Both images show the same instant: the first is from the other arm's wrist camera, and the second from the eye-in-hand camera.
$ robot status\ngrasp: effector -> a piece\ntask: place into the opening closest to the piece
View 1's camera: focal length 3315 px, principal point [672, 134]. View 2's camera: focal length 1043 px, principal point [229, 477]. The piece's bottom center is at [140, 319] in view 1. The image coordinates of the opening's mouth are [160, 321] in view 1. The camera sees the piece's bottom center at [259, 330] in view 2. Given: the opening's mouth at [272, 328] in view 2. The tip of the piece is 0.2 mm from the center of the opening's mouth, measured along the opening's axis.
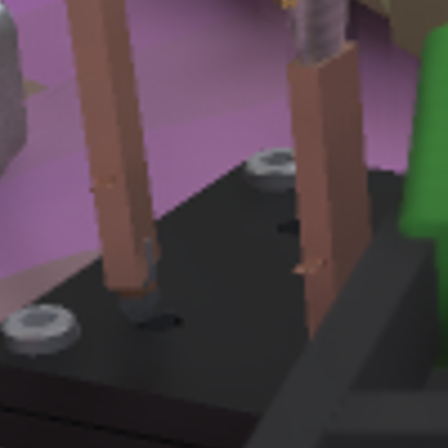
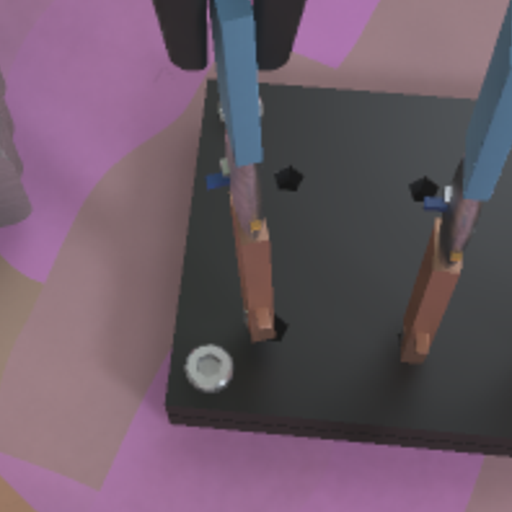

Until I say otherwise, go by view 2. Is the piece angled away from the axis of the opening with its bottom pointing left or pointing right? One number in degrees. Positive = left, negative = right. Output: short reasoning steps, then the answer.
Bottom at [259, 330]
50 mm back along its center line: [240, 121]
If it were straight, that would be at [258, 116]
The difference has a component of 18.0 px left
At about 11.08 px/mm, that's 18.0 / 11.08 = 1.6 mm
Its top leans asin(1.6 / 50) = 2° that way, so its bottom points right
Final answer: -2
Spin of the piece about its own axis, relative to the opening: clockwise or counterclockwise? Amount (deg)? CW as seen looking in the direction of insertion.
18 degrees counterclockwise
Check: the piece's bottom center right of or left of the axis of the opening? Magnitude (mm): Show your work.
Bottom at [259, 330], opening at [272, 328]
Gap along the axis ≈ 0.2 mm
Pushed straight in, it lands at [259, 331]
Its miss has a component of 12.7 px left
Scale that way ≈ 7.31 px/mm
Offset = 12.7 / 7.31 = 1.7 mm
Final answer: 1.7 mm left
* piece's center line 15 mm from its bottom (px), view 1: [118, 163]
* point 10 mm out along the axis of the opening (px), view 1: [149, 218]
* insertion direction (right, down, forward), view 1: [0.03, 0.93, 0.37]
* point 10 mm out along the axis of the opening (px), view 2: [273, 297]
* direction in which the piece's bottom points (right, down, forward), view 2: [0.06, 0.24, 0.97]
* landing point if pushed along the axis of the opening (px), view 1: [140, 321]
